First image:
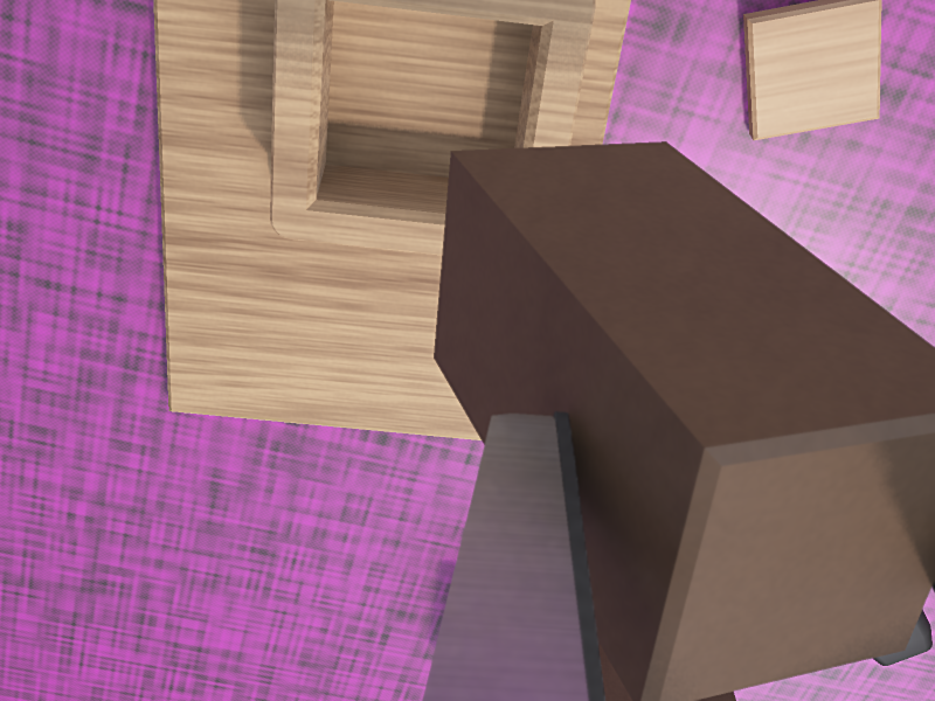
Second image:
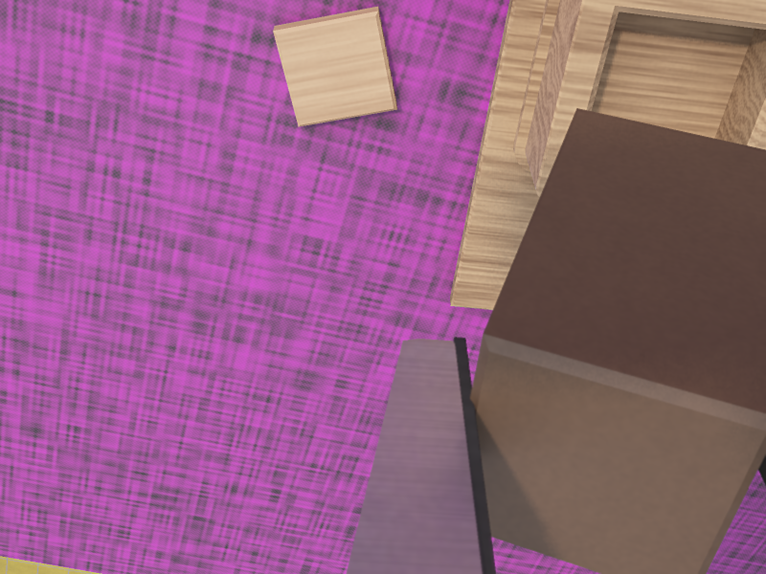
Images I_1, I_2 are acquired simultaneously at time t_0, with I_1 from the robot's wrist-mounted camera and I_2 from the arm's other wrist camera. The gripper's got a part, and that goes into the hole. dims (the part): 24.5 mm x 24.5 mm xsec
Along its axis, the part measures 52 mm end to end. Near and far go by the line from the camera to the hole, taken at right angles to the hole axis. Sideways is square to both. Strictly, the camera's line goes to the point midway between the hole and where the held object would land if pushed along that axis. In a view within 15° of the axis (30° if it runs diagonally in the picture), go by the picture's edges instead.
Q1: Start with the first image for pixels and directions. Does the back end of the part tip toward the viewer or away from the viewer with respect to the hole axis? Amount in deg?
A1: away, 1°
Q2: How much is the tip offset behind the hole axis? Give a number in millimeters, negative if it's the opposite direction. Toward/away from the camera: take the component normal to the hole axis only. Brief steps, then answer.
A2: The first image: tip at (544, 248), hole at (423, 120)
The second image: tip at (647, 208), hole at (679, 108)
Let g be the gap along the axis, d the offset away from the first image's camera, and s the offset to the right in the first image
s ≈ 14.4 mm
In the first image it looks 12.5 mm out along the axis: 0.35 g + 0.93 d - 0.13 s = 12.5
In the second image it looks 9.0 mm out along the axis: 0.49 g - 0.69 d - 0.53 s = 9.0
Solving: g = 36.4 mm, d = 1.8 mm
So: 1.8
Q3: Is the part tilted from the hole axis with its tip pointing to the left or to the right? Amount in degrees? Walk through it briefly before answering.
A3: Tip at (544, 248)
50 mm back along its center line: (806, 548)
If it were straight, that would be at (588, 571)
The difference has a component of 225.8 px to the right
At about 13.87 px/mm, that's 225.8 / 13.87 = 16.3 mm
Its back end leans asin(16.3 / 50) = 19° that way, so its tip points to the left
So: left, 19°
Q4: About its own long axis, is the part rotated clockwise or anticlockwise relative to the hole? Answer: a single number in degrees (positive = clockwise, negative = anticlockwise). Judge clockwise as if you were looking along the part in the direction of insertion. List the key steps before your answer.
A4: Across its tip, its midline runs from (447, 255) to (635, 241)
Matched to the hole, that would run from (447, 252) to (635, 243)
So it's rolled about 2° anticlockwise
So: -2
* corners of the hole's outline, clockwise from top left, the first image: (324, 2), (542, 28), (512, 224), (314, 203)
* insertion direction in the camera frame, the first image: [0.00, -0.54, 0.84]
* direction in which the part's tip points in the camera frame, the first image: [-0.33, -0.52, 0.79]
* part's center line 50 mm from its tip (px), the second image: (595, 465)
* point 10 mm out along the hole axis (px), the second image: (696, 133)
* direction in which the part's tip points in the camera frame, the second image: [0.33, -0.54, 0.78]
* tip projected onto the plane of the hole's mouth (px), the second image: (595, 101)
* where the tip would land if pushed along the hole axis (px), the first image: (527, 128)
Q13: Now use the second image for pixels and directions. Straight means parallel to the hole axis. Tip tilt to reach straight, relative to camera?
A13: 12° toward the camera.
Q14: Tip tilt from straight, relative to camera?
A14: 12° away from the camera.
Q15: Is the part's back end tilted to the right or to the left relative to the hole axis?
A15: left
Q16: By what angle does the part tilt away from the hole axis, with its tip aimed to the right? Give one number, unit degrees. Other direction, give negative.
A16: 15
